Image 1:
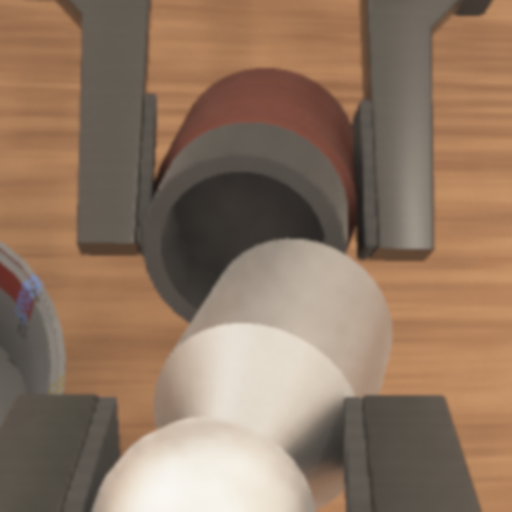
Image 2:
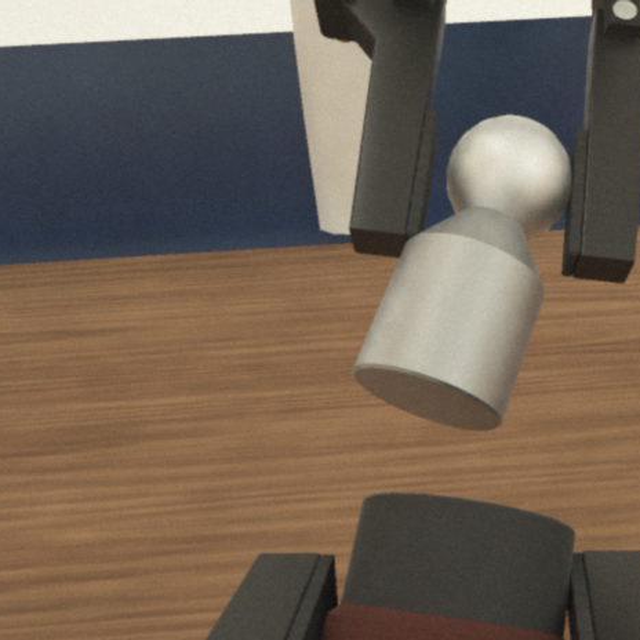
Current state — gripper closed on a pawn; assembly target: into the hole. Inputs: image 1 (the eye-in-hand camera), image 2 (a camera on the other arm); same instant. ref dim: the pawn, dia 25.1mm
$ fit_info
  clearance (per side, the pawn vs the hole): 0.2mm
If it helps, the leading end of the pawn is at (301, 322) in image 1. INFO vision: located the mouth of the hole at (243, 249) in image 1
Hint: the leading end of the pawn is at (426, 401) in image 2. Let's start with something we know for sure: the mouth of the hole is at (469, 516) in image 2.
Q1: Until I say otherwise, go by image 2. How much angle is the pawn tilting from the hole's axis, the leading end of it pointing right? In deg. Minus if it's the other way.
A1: -9

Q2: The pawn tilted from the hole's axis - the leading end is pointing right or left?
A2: Left

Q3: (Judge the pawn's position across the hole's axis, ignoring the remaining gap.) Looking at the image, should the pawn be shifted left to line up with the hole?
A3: No

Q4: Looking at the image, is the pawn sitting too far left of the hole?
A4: Yes

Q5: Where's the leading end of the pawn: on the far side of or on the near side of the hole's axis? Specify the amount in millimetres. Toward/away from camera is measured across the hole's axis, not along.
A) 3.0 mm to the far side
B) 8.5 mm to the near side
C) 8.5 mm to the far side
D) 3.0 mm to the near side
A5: A

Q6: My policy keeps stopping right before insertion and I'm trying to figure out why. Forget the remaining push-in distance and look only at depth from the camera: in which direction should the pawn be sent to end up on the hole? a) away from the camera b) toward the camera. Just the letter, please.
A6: b
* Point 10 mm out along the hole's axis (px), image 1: (235, 280)
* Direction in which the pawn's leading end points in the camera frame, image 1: [0.24, -0.25, 0.94]
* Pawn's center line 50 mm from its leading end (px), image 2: (520, 150)
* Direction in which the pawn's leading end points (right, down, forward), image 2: [-0.30, 0.88, -0.37]
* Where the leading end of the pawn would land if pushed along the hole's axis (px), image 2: (405, 508)
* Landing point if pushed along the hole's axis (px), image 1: (307, 266)
